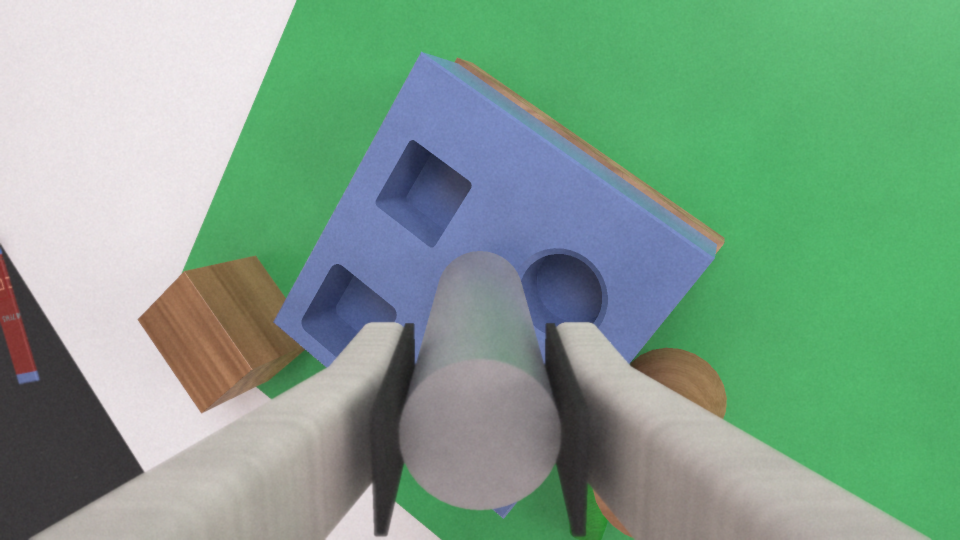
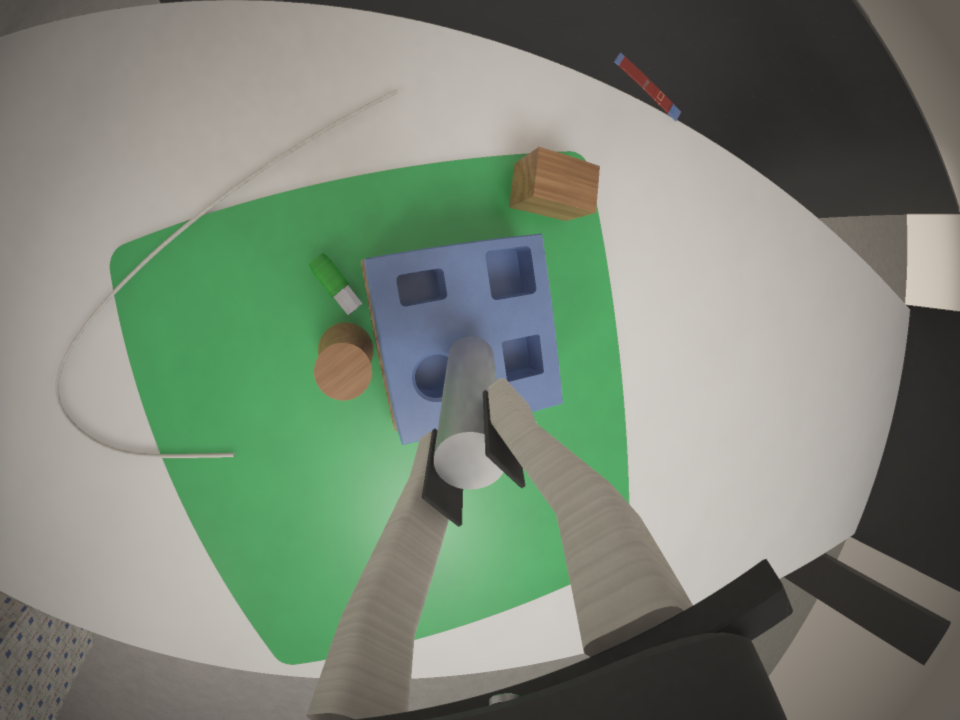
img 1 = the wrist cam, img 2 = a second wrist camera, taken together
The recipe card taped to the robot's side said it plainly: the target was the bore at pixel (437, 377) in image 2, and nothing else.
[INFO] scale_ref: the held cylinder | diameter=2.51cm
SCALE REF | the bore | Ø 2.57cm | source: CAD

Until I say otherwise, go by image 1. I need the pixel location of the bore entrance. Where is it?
[558, 297]

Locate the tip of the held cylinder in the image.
[479, 293]

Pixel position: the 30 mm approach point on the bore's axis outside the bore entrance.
[529, 320]

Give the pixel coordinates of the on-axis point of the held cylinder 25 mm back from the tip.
[479, 316]

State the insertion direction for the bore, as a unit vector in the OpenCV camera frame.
[0.35, -0.16, 0.92]

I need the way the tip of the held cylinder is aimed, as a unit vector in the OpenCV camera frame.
[0.00, -0.20, 0.98]

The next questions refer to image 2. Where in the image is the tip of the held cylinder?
[471, 357]

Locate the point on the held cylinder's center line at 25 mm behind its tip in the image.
[470, 377]

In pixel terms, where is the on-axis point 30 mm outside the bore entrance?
[449, 389]

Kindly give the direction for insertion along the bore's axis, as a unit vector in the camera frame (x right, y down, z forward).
[-0.28, -0.15, 0.95]

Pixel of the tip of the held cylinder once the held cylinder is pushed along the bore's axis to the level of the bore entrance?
[465, 354]

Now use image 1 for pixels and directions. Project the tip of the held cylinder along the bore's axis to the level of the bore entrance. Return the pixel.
[493, 285]

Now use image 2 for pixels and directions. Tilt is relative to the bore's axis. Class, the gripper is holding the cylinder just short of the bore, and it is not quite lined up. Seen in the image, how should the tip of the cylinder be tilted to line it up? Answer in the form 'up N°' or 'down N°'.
down 13°

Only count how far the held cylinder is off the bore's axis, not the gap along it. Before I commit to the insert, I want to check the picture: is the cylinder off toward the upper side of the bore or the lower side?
It's off toward the upper side in the picture.

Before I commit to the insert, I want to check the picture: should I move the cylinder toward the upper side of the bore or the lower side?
Move it toward the lower side in the picture.

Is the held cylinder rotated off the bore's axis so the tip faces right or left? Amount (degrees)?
16 degrees right

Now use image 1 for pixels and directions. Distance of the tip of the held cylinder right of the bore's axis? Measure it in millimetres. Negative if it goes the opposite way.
-21

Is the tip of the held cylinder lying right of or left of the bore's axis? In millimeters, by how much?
21 mm left

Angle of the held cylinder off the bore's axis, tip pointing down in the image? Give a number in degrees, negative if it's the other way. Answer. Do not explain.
-2

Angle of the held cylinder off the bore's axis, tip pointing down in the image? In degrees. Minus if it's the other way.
-2
